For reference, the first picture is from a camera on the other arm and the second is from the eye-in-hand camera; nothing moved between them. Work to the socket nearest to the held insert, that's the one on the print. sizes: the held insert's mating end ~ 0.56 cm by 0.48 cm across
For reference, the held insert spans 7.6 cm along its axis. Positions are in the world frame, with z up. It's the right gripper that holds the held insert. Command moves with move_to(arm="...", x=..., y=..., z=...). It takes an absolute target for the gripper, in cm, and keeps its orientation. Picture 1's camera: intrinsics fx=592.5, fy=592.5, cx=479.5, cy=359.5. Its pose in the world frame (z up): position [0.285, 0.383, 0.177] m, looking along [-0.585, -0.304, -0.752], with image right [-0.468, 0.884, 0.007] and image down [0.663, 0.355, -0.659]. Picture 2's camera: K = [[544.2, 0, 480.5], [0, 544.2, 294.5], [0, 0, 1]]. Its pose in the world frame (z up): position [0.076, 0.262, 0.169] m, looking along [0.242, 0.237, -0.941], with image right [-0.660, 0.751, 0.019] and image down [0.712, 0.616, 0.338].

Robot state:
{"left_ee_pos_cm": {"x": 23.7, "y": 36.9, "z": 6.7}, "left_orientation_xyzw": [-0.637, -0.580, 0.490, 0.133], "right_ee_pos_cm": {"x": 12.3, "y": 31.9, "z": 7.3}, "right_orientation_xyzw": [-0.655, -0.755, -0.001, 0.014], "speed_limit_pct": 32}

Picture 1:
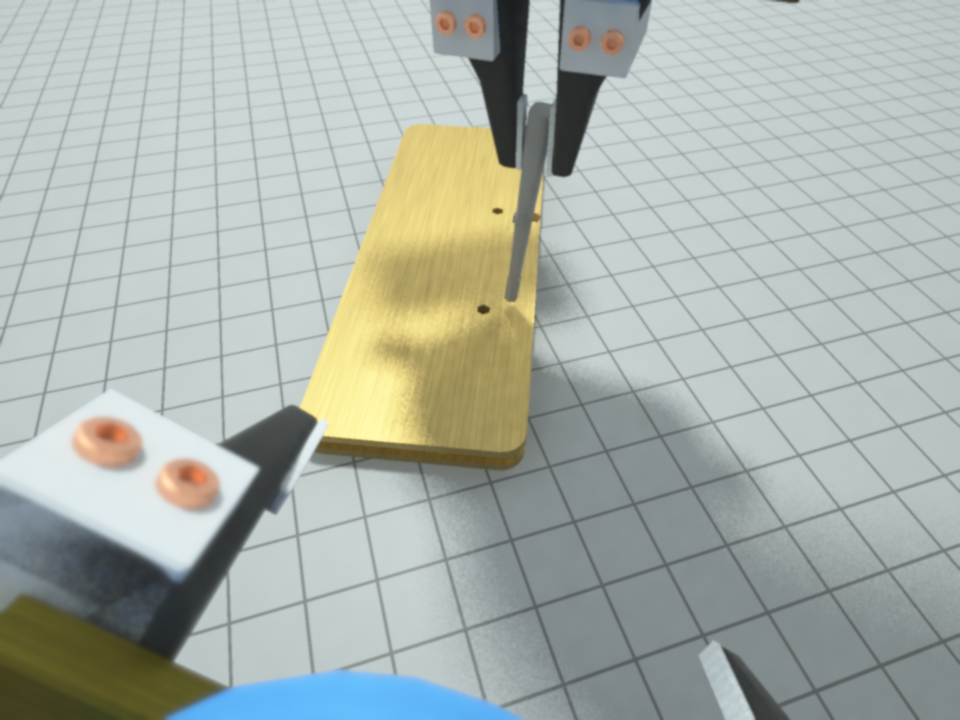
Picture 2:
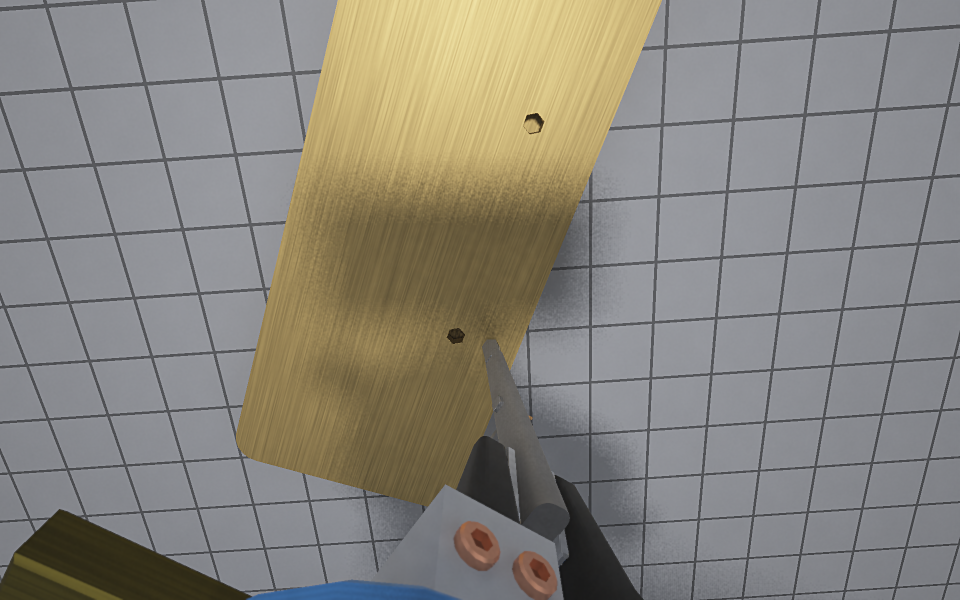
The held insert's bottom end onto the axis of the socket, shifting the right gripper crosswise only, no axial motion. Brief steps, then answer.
Now at {"x": 12.3, "y": 31.9, "z": 7.3}
Move by {"x": 0.6, "y": -0.9, "z": 0.0}
x: 12.3 + 0.6 = 12.9
y: 31.9 - 0.9 = 31.0
z: 7.3 + 0.0 = 7.3
Final answer: move_to(arm="right", x=12.9, y=31.0, z=7.3)

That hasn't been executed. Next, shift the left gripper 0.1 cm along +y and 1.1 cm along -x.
move_to(arm="left", x=22.6, y=37.0, z=6.7)
